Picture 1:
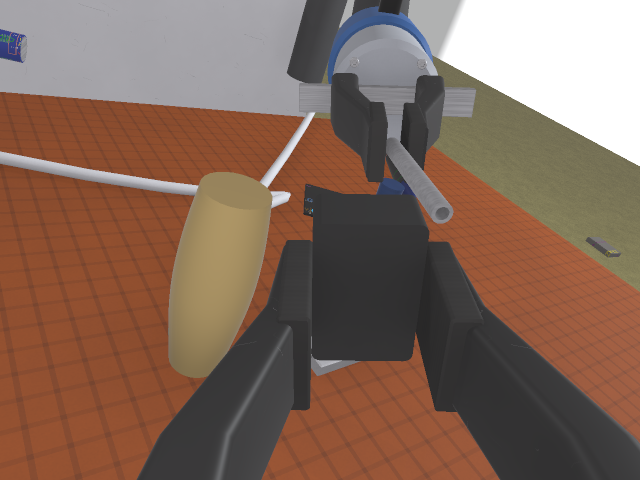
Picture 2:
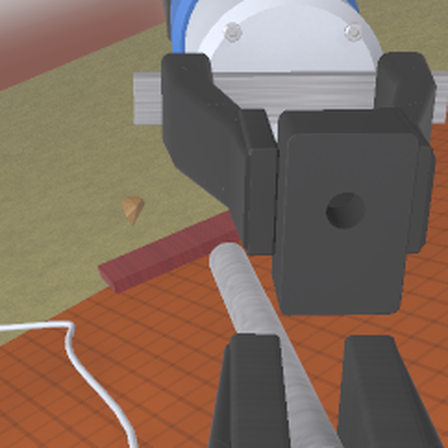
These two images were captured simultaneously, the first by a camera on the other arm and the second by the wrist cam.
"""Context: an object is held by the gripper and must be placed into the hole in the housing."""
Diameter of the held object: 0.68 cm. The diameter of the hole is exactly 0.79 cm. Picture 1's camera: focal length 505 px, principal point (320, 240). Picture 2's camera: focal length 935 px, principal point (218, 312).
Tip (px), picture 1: (442, 213)
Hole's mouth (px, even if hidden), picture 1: (364, 249)
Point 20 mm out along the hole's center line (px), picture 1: (359, 214)
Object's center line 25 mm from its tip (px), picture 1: (417, 180)
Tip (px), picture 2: (227, 259)
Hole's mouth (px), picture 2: (345, 210)
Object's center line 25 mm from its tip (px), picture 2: (258, 328)
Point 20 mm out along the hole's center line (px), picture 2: (365, 253)
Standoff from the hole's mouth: 22 mm
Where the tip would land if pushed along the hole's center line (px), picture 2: (220, 213)
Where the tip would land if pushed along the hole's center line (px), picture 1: (459, 251)
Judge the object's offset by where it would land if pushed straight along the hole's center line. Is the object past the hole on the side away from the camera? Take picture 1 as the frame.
Yes
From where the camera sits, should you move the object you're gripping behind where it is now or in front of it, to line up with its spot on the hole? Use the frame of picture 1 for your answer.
In front
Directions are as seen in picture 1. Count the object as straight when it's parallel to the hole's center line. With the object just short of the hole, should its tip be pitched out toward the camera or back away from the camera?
Out toward the camera
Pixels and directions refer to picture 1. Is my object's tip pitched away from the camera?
Yes.
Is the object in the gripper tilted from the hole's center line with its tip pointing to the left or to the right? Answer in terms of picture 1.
Right
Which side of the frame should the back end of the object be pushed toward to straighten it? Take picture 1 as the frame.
Right
